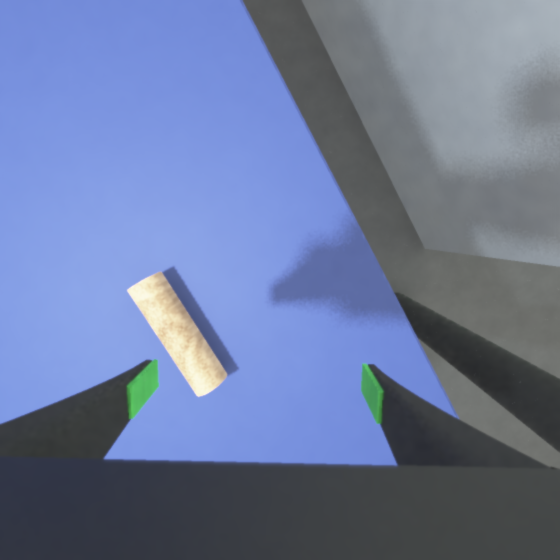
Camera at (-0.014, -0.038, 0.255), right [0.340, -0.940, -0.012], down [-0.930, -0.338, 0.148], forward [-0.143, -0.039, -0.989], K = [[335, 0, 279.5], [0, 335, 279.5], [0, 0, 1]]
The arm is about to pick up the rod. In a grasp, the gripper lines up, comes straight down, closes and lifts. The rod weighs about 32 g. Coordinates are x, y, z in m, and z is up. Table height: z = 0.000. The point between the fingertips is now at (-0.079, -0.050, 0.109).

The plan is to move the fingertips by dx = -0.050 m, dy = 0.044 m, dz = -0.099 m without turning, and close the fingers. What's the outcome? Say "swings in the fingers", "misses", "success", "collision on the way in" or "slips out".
success

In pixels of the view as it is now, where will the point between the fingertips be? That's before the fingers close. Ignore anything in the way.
(193, 358)

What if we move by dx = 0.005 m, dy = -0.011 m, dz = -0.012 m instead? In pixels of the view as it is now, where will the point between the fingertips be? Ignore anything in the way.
(286, 362)

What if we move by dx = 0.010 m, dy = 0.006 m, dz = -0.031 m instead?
(259, 330)
